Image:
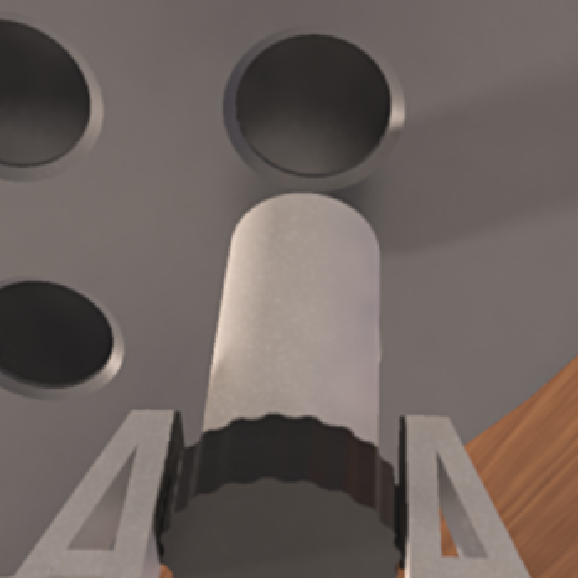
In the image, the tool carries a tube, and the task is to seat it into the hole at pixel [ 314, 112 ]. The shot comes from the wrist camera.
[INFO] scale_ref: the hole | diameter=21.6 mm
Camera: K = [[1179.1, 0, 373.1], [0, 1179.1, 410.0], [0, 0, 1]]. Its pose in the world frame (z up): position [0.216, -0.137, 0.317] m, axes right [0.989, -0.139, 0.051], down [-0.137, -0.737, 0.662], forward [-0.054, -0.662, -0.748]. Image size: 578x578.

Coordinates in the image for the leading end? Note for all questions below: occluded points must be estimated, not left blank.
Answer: [305, 251]

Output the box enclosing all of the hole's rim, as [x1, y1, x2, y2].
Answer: [235, 37, 392, 181]

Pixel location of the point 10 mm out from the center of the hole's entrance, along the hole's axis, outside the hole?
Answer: [315, 149]

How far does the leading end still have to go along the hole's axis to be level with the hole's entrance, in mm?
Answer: 7.2 mm

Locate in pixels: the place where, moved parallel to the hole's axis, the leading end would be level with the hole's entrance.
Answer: [305, 223]

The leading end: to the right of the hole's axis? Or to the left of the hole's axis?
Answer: left

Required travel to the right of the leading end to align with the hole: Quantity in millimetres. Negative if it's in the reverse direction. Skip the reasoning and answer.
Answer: 1.6

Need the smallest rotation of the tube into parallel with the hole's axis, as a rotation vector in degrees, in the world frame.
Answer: [-3, 4, 0]

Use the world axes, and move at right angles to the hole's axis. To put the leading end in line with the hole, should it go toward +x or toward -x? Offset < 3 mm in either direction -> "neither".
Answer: +x

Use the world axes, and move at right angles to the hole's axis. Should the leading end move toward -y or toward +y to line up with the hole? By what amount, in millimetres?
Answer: +y, 17.2 mm

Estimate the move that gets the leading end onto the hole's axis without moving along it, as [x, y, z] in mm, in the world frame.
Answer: [4.3, 17.2, 0.0]

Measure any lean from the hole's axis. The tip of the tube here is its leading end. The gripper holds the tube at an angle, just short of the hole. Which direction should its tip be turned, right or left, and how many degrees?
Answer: Left, 3 degrees

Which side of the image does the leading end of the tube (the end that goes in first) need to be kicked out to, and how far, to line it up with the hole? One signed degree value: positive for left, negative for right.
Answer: 3°

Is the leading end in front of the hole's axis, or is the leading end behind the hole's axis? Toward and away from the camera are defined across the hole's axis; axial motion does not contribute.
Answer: behind

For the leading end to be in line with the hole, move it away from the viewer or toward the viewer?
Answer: toward

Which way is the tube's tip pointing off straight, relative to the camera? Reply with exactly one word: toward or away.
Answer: toward

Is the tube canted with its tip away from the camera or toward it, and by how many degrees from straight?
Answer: Tip toward the camera, 4°
